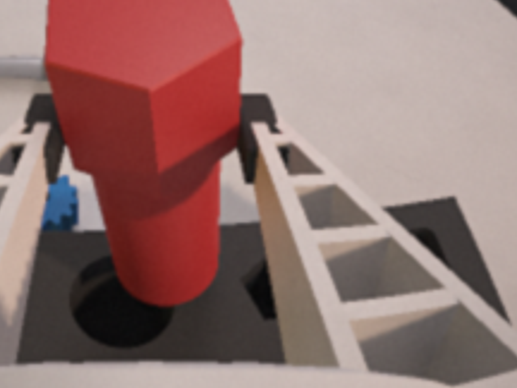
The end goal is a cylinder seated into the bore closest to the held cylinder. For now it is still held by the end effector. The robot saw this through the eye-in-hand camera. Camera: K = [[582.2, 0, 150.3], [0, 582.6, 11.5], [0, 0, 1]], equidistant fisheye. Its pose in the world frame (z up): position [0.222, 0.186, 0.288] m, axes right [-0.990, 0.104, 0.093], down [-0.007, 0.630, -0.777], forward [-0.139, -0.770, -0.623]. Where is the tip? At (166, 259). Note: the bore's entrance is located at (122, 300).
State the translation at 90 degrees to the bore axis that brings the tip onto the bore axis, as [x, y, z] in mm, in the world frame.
[13.9, 9.5, 0.0]
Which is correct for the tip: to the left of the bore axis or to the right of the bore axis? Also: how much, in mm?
Right, 11 mm
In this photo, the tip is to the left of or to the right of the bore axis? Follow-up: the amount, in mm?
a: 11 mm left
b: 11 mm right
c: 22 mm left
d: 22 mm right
b
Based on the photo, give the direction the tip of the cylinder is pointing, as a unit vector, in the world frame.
[-0.17, 0.03, -0.99]
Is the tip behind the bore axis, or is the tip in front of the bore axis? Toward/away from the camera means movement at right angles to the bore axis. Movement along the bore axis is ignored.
Behind
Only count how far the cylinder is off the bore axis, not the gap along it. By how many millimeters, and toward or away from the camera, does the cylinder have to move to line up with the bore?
13 mm toward the camera.
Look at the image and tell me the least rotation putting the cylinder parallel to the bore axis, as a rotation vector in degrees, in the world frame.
[-2, -10, 0]
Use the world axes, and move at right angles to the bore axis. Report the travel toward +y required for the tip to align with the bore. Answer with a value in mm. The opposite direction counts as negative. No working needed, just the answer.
10
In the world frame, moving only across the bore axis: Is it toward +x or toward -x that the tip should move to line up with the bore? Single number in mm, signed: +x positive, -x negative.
14
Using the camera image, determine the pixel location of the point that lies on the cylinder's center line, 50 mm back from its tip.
(155, 163)
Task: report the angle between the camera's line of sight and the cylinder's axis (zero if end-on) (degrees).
28°
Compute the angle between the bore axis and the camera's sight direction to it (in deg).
23°
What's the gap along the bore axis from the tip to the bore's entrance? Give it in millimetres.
8 mm
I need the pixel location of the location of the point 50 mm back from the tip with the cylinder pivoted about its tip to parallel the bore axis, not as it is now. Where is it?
(190, 165)
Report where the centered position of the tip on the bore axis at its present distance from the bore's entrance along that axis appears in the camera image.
(123, 289)
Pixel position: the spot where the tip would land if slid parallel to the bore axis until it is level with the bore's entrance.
(163, 270)
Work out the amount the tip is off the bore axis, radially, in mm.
17 mm
